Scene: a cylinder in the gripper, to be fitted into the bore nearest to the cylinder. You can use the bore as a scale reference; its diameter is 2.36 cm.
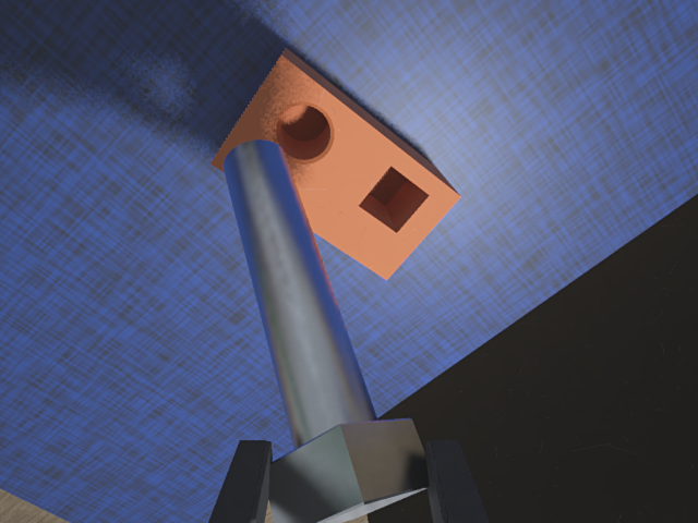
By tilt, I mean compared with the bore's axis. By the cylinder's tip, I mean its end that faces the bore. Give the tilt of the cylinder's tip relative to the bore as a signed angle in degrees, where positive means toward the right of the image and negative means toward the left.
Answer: -14°
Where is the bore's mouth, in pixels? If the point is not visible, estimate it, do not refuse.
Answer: (303, 134)
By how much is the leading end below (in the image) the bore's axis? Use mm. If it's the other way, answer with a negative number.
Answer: 0
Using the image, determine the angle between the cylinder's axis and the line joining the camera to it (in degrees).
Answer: 47 deg
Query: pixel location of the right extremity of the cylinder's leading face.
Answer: (286, 157)
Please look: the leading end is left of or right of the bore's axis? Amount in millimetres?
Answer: Left, 16 mm
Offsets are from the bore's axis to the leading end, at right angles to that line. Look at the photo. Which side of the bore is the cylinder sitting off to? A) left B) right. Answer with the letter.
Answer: A
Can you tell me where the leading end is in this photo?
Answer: (255, 163)
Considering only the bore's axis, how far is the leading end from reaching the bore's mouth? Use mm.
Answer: Unclear when looking along the axis: about 42 to 64 mm. A look from the side would settle it.
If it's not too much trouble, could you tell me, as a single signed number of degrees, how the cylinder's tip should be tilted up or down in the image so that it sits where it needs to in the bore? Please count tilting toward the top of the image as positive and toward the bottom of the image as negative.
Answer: -30°
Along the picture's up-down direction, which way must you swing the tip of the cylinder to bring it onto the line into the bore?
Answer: Downward
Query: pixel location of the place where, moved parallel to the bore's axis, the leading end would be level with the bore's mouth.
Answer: (265, 133)
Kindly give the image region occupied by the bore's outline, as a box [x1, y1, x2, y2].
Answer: [275, 105, 330, 160]
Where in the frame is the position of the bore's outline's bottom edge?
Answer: (304, 160)
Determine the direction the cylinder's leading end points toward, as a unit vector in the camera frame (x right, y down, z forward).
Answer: [-0.31, -0.81, 0.49]
